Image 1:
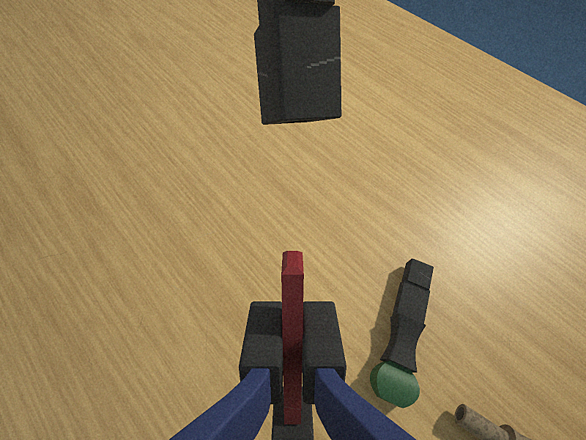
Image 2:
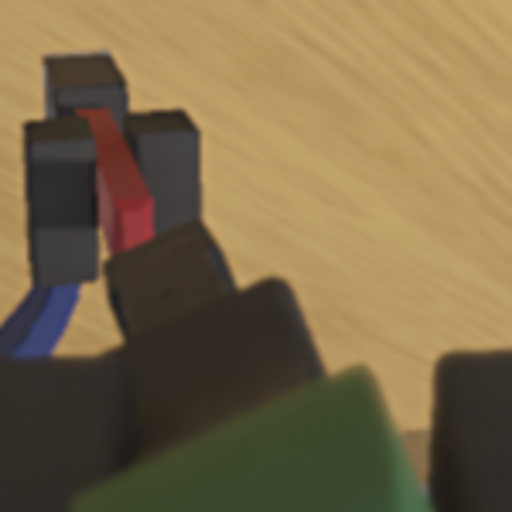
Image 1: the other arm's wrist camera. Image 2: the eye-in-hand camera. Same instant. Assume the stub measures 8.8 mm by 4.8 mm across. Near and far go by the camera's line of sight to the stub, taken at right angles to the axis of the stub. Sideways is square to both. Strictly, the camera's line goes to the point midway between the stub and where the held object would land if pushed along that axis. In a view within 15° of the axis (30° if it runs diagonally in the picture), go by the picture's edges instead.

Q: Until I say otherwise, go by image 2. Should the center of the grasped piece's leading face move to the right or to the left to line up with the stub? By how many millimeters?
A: 1.6 mm left
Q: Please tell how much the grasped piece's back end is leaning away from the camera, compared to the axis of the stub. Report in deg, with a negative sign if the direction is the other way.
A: -9
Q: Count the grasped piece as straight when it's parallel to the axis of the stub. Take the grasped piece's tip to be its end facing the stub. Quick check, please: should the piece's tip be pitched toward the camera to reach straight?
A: Yes
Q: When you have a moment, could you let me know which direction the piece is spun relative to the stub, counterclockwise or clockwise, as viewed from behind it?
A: Counterclockwise
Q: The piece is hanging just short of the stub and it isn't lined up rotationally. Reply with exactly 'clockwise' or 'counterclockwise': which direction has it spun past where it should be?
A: counterclockwise
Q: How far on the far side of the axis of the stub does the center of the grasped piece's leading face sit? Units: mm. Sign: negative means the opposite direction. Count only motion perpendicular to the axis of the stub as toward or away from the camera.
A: -1.4
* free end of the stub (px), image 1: [292, 258]
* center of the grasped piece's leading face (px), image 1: [298, 121]
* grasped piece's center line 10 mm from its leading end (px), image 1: [294, 62]
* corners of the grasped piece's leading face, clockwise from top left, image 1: [261, 124], [282, 121], [343, 117], [309, 122]
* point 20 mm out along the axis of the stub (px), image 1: [292, 170]
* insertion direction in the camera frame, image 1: [0.00, 0.91, 0.41]
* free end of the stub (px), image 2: [134, 237]
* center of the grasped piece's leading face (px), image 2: [179, 307]
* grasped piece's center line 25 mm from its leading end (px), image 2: [205, 375]
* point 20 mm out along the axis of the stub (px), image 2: [157, 295]
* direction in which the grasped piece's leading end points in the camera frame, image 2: [-0.18, 0.06, 0.98]
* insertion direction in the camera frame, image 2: [-0.24, -0.08, 0.97]
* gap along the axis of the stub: 28.9 mm
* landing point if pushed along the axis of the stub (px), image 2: [142, 221]
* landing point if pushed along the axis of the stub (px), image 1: [297, 253]
